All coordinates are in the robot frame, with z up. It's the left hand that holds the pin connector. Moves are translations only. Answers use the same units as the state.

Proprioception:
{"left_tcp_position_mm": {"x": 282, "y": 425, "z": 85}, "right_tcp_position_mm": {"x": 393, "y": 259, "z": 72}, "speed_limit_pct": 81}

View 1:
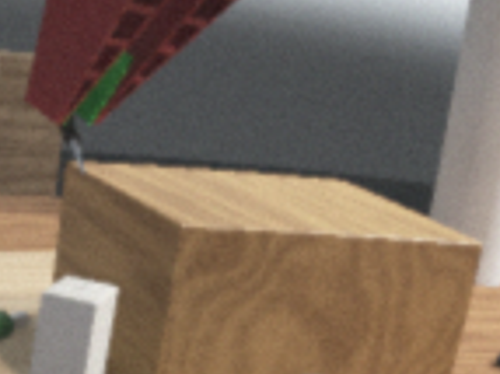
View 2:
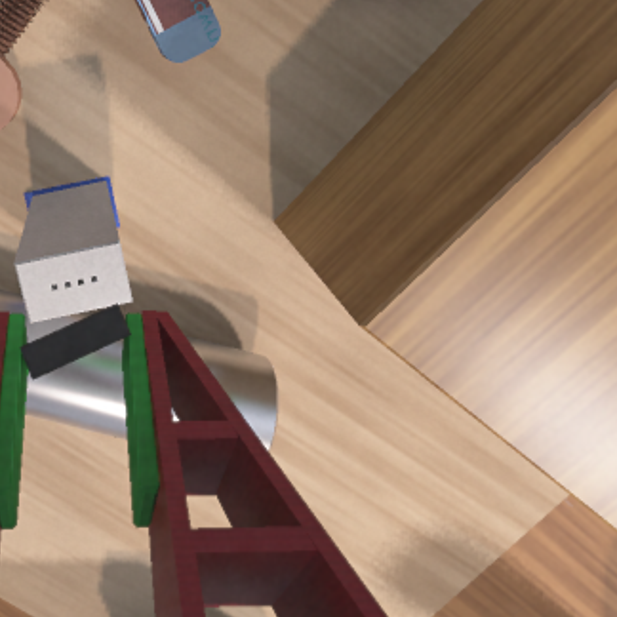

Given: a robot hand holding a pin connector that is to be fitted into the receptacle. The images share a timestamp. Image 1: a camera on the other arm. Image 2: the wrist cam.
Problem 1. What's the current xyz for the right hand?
{"x": 393, "y": 259, "z": 72}
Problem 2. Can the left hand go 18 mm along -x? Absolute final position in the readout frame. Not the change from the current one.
{"x": 264, "y": 425, "z": 85}
